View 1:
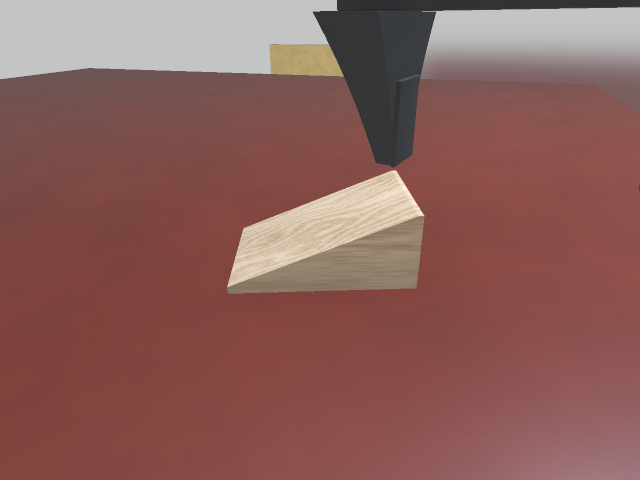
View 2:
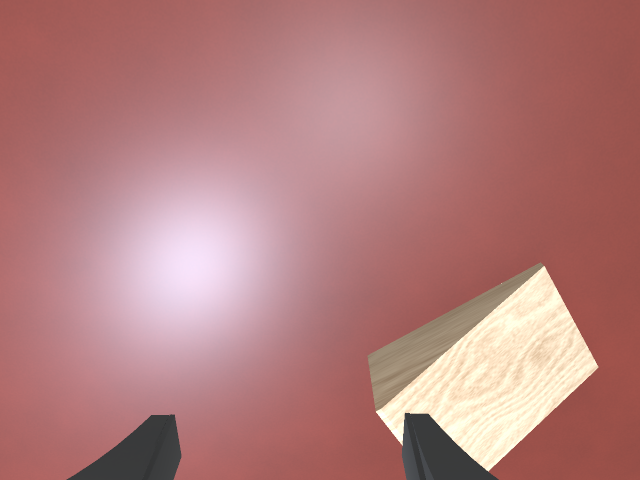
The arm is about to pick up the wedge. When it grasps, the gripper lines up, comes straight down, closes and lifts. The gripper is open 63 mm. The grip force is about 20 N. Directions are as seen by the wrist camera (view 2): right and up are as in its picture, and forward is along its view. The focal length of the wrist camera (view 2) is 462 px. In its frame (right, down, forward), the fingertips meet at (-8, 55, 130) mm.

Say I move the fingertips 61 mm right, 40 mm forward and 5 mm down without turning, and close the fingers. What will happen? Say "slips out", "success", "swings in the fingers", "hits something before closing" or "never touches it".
hits something before closing

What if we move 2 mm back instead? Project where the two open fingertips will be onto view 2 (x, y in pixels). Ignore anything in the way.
(176, 438) and (404, 437)

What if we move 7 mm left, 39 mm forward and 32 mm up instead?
(190, 301) and (363, 300)

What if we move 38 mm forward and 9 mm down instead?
(210, 415) and (384, 414)

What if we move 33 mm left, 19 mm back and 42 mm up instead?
(17, 293) and (278, 291)

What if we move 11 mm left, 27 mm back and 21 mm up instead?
(91, 389) and (372, 388)

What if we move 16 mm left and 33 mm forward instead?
(162, 396) and (341, 394)
